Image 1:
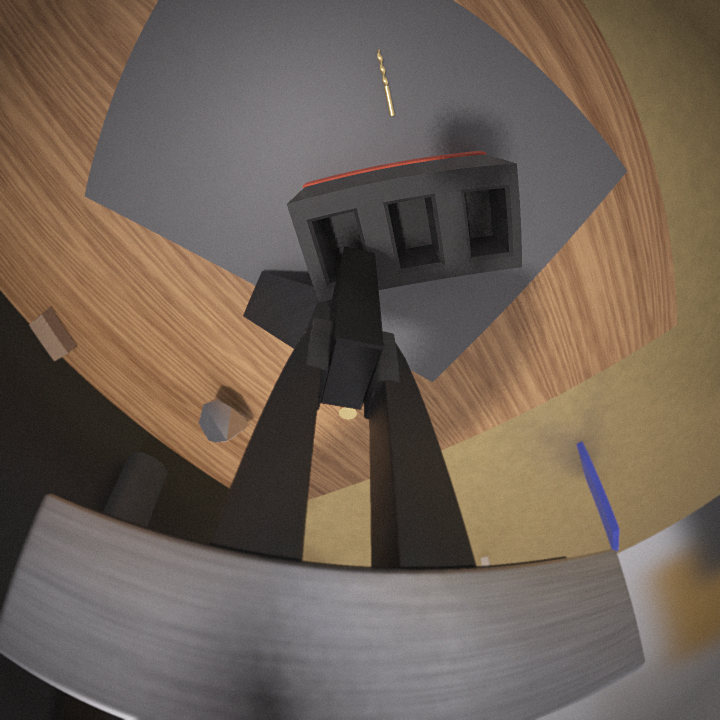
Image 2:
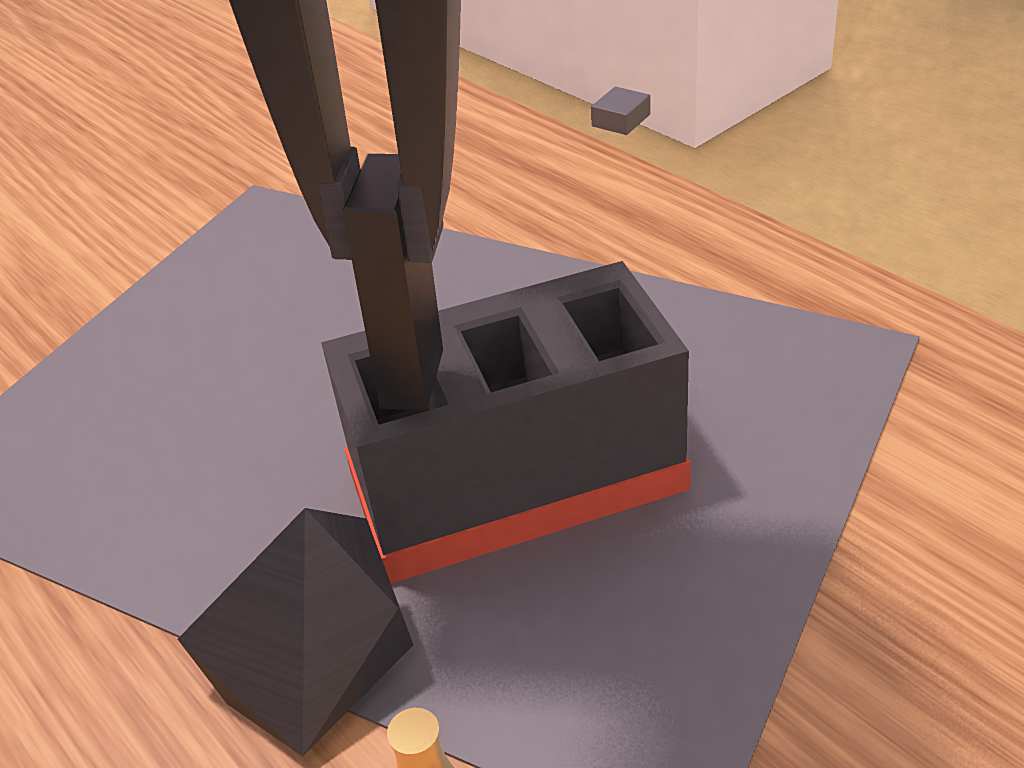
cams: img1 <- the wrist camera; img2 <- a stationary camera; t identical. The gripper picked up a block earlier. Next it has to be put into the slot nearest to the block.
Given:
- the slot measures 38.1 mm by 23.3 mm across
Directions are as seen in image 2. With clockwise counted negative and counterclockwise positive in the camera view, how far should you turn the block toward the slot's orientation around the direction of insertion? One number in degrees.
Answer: +27°
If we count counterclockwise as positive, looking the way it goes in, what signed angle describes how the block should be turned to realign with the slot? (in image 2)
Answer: 27°
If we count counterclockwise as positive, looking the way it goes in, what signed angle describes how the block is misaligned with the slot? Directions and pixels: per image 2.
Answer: -27°
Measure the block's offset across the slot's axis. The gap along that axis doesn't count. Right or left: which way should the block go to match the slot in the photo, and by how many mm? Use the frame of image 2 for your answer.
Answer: Left, 5.5 mm
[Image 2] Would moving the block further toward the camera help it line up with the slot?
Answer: No
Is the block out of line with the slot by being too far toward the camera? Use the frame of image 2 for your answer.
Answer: Yes
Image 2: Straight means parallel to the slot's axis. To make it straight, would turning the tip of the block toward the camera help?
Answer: Yes
